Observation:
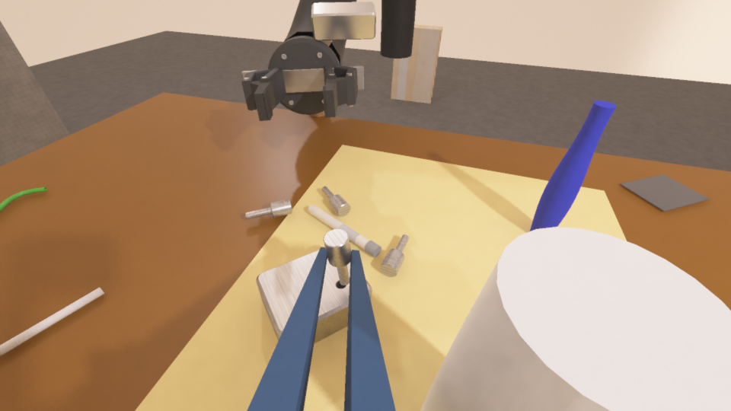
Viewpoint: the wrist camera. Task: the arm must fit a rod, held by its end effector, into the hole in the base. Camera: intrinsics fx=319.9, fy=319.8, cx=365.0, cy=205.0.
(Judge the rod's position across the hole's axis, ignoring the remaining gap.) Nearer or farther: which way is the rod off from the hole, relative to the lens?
Nearer
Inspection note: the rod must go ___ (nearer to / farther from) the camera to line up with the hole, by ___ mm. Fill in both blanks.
Farther from, 3.9 mm
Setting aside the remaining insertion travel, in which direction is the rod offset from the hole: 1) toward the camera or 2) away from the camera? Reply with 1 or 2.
1
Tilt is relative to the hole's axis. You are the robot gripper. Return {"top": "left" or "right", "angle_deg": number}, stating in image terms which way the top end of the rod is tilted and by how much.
{"top": "left", "angle_deg": 6}
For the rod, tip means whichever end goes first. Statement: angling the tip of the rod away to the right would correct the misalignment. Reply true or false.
false
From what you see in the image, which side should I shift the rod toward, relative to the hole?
The left
